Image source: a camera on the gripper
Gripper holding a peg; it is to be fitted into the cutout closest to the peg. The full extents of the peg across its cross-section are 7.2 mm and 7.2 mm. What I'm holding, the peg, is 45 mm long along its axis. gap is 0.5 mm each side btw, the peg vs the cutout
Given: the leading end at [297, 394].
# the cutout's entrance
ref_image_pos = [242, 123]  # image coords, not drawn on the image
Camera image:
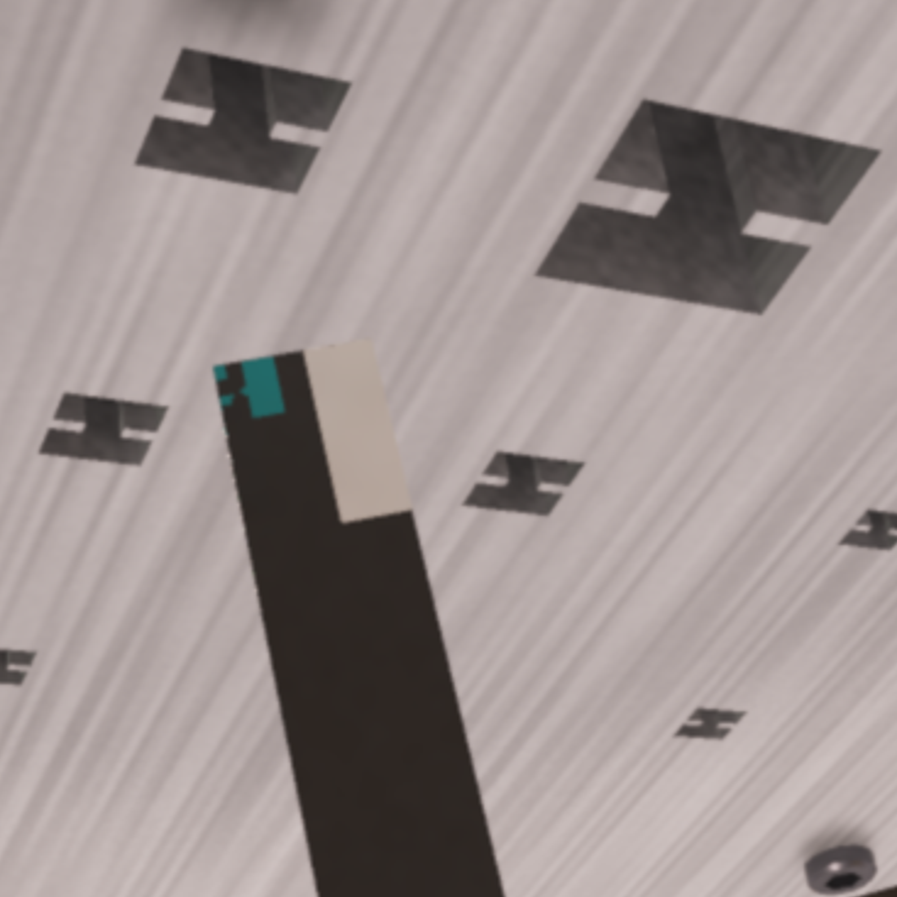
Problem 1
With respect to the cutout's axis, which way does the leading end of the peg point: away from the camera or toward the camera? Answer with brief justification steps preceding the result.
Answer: Leading end at [297, 394]
20 mm back along its center line: [381, 775]
If it were straight, that would be at [340, 773]
The difference has a component of 8.0 px away from the camera
At about 11.29 px/mm, that's 8.0 / 11.29 = 0.7 mm
Its back end leans asin(0.7 / 20) = 2° that way, so its leading end points toward the camera
So: toward
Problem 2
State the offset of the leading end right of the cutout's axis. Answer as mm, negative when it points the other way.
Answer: 1.2
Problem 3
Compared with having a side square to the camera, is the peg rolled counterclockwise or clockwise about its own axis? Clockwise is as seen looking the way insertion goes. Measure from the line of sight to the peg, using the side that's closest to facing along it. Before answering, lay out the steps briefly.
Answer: Across its leading end, its midline runs from [219, 407] to [374, 380]
Square to the camera, that would run from [220, 409] to [374, 378]
So it's rolled about 2° clockwise
So: clockwise
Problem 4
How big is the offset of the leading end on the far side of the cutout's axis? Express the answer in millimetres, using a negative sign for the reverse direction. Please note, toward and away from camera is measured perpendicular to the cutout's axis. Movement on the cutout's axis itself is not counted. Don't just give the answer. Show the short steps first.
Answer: Leading end at [297, 394], cutout at [242, 123]
Gap along the axis ≈ 13.2 mm
Pushed straight in, it lands at [274, 180]
Its miss has a component of 59.0 px away from the camera
Scale that way ≈ 14.22 px/mm
Offset = 59.0 / 14.22 = 4.1 mm
So: 4.1
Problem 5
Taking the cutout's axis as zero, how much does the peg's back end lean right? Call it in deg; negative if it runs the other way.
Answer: 5
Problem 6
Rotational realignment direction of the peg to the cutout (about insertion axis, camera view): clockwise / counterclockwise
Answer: clockwise
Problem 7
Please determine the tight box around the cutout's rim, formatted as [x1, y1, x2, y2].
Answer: [138, 47, 346, 194]
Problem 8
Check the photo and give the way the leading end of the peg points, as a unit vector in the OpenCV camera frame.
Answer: [-0.27, -0.83, 0.48]
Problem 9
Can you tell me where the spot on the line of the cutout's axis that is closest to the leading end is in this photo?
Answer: [264, 340]
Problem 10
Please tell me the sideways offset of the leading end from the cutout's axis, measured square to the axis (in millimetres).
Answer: 4.3
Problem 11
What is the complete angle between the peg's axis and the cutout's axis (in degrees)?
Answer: 5
